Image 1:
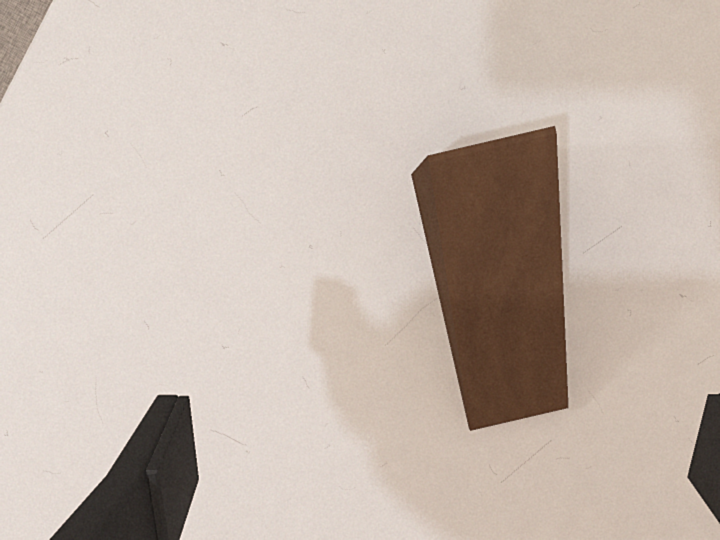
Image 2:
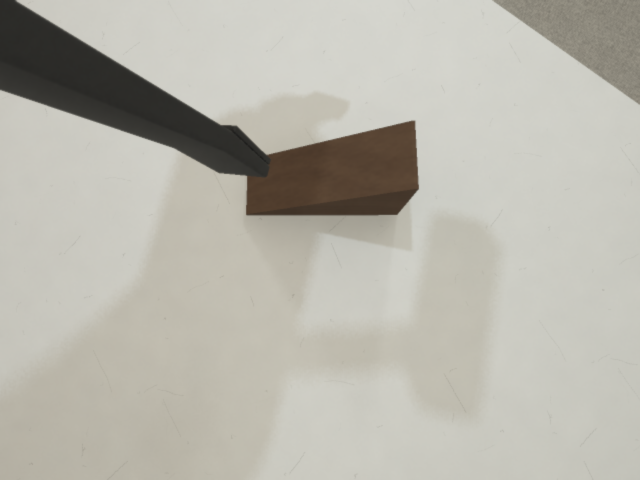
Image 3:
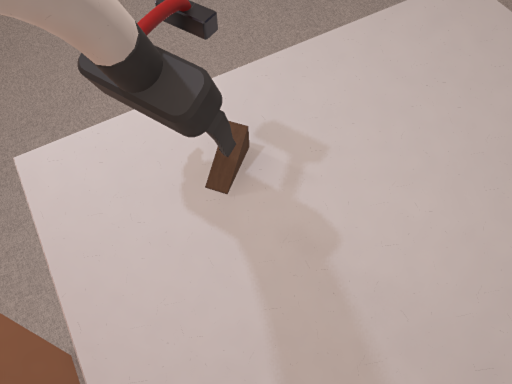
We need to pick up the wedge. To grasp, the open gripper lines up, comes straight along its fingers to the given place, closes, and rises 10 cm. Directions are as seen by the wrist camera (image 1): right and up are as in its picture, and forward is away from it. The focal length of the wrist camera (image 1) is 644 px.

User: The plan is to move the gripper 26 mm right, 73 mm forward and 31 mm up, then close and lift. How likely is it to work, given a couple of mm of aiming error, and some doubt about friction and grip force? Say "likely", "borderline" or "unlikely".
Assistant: likely

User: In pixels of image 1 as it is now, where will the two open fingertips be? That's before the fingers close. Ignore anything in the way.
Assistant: (337, 279) and (659, 279)

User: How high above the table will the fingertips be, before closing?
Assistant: 14 mm
